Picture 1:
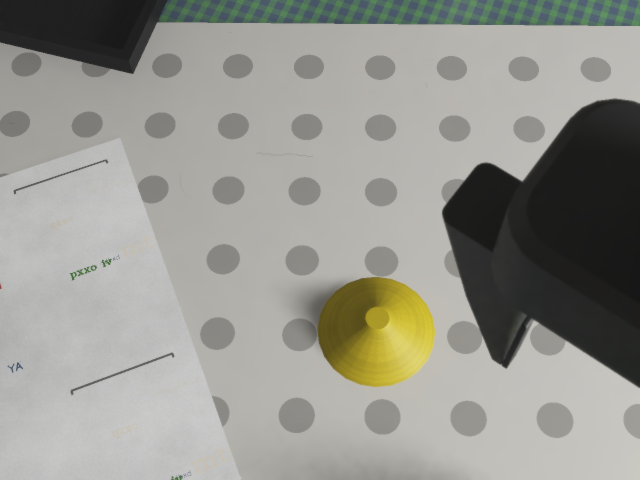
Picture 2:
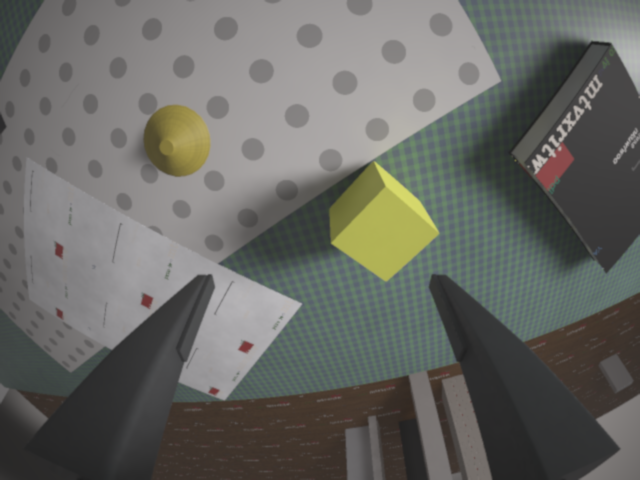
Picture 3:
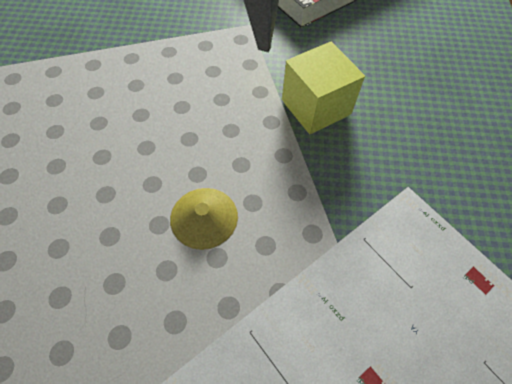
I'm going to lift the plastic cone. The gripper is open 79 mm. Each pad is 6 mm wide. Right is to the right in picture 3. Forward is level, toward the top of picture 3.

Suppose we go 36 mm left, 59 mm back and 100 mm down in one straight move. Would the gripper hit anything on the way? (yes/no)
no
